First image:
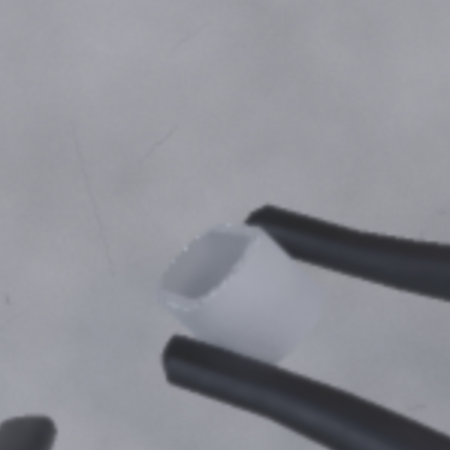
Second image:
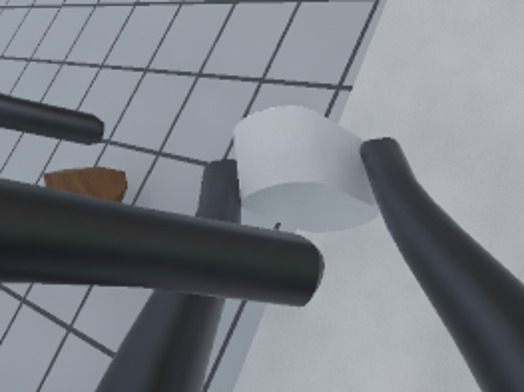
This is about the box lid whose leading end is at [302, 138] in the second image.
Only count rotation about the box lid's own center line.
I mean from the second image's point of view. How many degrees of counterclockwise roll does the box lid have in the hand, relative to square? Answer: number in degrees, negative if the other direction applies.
+29

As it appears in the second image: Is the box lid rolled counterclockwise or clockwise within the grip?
Counterclockwise

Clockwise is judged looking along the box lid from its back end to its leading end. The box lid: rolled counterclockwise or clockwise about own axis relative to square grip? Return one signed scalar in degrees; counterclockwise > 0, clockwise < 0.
+29

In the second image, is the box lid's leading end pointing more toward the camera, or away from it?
Away
